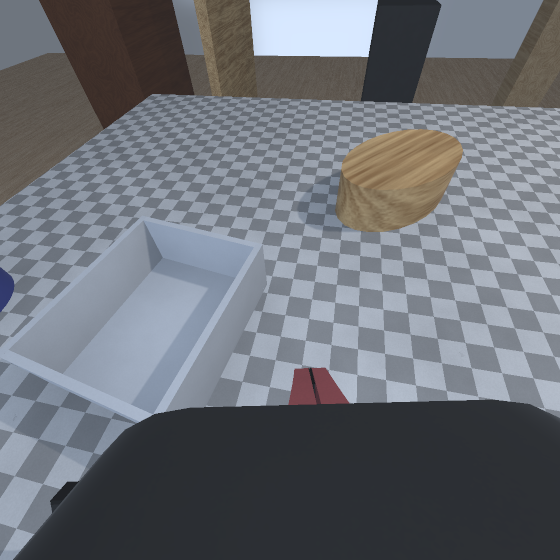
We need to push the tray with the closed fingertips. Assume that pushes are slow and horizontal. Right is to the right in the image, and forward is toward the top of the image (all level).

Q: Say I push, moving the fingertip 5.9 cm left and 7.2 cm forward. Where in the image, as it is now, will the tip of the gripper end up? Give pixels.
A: [205, 261]

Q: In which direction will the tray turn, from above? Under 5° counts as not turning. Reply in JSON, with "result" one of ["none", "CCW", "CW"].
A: {"result": "CCW"}

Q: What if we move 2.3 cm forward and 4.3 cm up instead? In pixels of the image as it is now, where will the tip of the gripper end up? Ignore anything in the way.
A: [311, 276]

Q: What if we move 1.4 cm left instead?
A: [279, 378]

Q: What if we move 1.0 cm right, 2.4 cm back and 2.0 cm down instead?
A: [334, 448]
